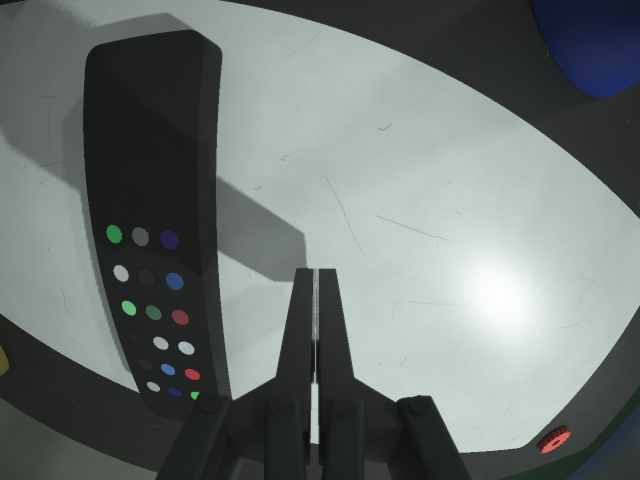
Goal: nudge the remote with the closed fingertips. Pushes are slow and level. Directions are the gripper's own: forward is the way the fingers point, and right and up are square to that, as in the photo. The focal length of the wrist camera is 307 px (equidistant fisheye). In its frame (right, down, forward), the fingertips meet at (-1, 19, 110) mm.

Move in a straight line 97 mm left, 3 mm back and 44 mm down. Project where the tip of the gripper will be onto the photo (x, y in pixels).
(124, 355)

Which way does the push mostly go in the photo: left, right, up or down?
left

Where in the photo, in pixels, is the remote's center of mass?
(158, 274)

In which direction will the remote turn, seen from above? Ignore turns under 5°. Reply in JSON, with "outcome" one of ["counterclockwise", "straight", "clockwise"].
{"outcome": "clockwise"}

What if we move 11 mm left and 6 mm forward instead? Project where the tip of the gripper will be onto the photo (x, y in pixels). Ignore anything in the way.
(286, 280)
